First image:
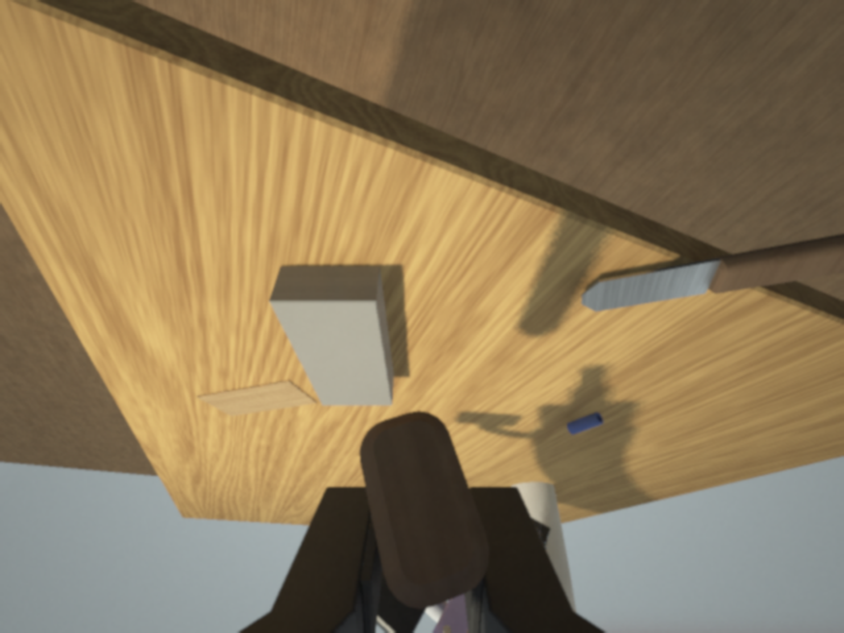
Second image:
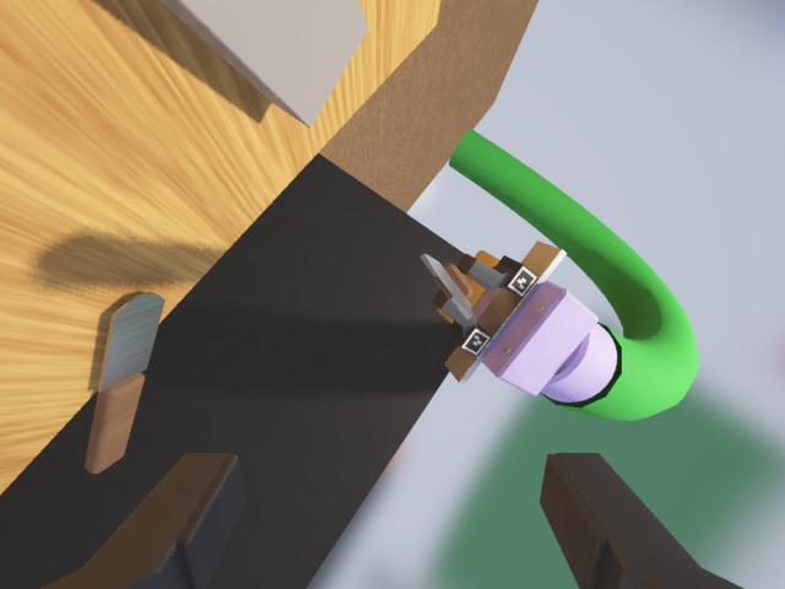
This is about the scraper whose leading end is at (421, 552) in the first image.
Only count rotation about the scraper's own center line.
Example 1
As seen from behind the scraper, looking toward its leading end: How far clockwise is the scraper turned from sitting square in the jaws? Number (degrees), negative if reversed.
-18

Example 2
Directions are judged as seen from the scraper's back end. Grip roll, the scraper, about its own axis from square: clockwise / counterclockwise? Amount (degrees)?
18° counterclockwise
